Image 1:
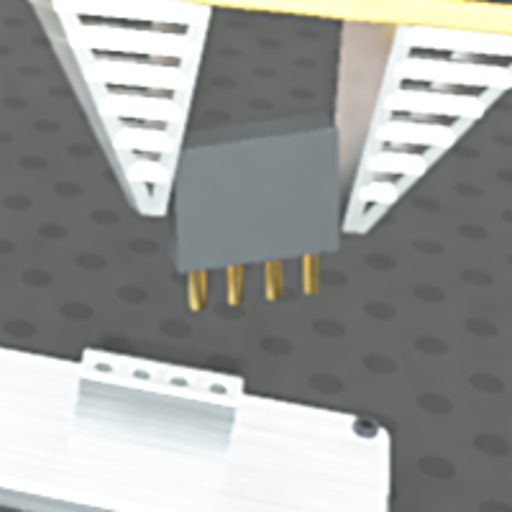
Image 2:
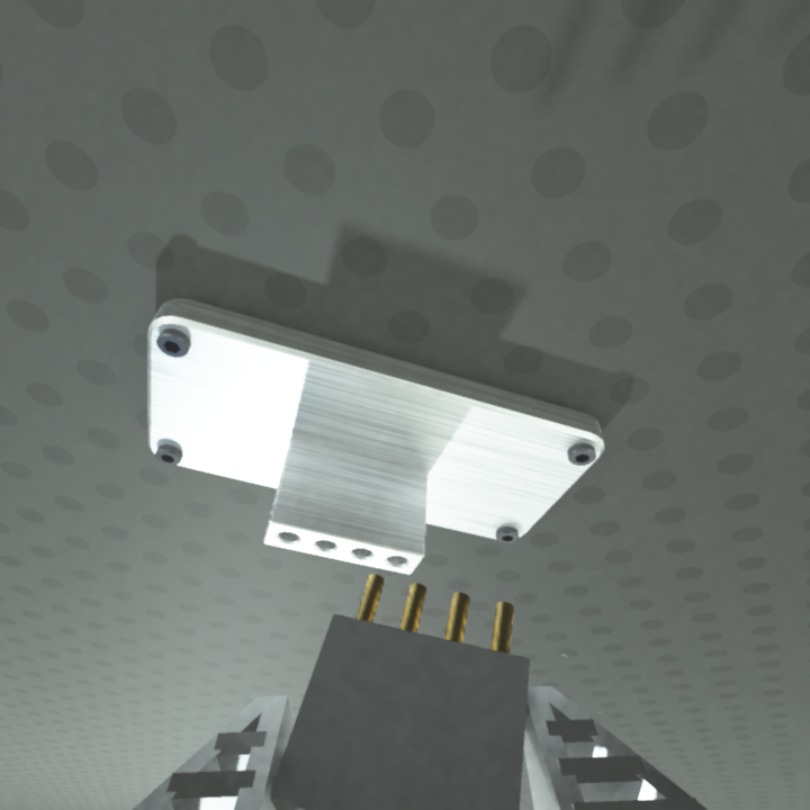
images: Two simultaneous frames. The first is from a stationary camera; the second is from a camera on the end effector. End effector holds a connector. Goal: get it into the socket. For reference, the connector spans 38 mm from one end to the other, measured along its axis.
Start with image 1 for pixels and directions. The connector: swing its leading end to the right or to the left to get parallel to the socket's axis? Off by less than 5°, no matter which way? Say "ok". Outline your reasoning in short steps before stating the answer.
Leading end at x=255, y=298
30 mm back along its center line: x=250, y=168
If it were straight, that would be at x=279, y=173
The difference has a component of 29.3 px to the left
At about 5.08 px/mm, that's 29.3 / 5.08 = 5.8 mm
Its tail end leans asin(5.8 / 30) = 11° that way, so its leading end points to the right
Answer: Left
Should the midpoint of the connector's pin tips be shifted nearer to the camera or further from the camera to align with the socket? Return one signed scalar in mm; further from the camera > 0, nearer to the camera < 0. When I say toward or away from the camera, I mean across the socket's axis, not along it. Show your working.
Image 1: leading end at x=255, y=298, socket at x=161, y=375
Image 2: leading end at x=439, y=592, socket at x=343, y=550
Let g be the gap along the axis, d the offset away from image 1's camera, and s the offset to the right in image 1
s ≈ 16.1 mm
In image 1 it looks 19.5 mm out along the axis: 0.82 g + 0.57 d - 0.02 s = 19.5
In image 2 it looks 5.2 mm out along the axis: 0.88 g - 0.47 d + 0.08 s = 5.2
Solving: g = 13.0 mm, d = 16.0 mm
Answer: -16.0
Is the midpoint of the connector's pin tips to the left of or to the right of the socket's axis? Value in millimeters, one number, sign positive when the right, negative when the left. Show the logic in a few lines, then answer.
Leading end at x=255, y=298, socket at x=161, y=375
Gap along the axis ≈ 13.0 mm
Pushed straight in, it lands at x=245, y=348
Its miss has a component of 77.6 px to the right
Scale that way ≈ 4.81 px/mm
Offset = 77.6 / 4.81 = 16.1 mm
Answer: 16.1
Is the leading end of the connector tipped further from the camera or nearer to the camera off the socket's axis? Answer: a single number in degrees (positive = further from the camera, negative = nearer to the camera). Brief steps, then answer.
If it were straight, the connector would be seen about 58° from end-on
It's seen about 61° from end-on
Its tail end leans 61 - 58 = 3° further from the camera, so its leading end points nearer to the camera
Answer: -3
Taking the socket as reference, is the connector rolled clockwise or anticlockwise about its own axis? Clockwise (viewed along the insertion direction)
Anticlockwise
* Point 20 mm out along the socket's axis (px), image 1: x=174, y=295
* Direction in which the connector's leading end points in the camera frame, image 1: [0.14, 0.88, 0.46]
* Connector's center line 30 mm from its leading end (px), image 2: x=401, y=774
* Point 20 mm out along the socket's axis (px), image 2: x=329, y=645
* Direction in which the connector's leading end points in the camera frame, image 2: [0.23, -0.64, 0.74]
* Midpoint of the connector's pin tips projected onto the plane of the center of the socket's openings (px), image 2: x=441, y=530
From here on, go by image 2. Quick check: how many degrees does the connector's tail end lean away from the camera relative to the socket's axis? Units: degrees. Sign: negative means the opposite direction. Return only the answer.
-5
